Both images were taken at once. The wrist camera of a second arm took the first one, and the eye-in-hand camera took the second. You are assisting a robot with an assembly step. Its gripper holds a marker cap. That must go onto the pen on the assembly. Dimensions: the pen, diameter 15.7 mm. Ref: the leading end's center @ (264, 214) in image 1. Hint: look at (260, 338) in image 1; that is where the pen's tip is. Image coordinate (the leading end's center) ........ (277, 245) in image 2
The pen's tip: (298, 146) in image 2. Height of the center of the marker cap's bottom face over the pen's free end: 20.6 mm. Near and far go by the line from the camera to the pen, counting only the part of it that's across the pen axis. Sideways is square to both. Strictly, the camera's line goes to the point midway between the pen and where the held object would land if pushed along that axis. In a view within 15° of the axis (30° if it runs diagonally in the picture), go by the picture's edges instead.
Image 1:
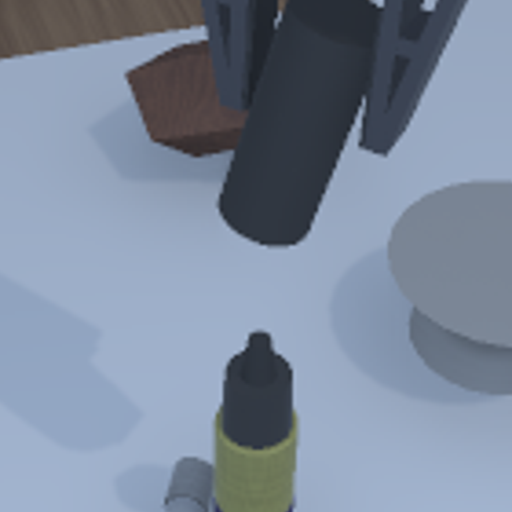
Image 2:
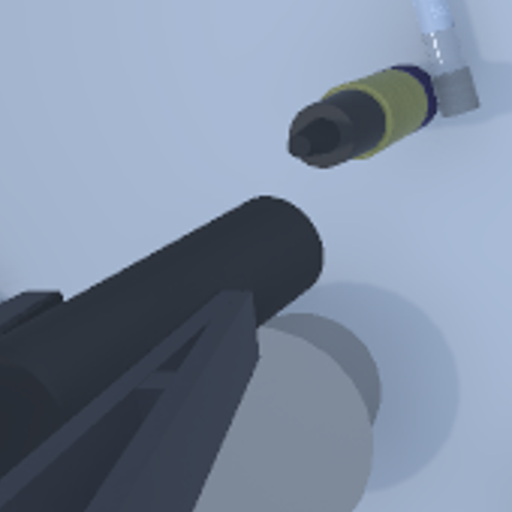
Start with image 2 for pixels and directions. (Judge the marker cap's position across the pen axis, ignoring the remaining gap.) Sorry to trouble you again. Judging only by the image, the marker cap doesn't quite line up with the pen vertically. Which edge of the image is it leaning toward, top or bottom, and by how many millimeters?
Bottom, 14.3 mm
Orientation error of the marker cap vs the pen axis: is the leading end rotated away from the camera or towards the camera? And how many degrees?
Towards, 15°
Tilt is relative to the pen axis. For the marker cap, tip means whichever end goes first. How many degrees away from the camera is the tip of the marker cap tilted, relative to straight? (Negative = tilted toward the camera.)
-15°
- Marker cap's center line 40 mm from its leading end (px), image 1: (327, 46)
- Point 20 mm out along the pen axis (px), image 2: (243, 171)
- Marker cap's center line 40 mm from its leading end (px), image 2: (59, 387)
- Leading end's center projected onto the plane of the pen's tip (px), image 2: (329, 210)
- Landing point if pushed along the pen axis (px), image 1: (261, 289)
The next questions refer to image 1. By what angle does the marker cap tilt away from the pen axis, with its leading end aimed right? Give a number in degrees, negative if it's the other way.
-15
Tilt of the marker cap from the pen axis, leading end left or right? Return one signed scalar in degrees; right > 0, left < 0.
-15
